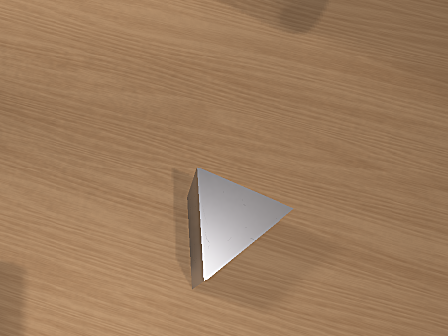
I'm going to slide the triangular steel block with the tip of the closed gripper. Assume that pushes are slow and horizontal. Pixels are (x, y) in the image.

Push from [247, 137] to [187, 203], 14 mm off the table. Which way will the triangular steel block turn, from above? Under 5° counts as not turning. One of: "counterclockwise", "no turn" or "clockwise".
counterclockwise
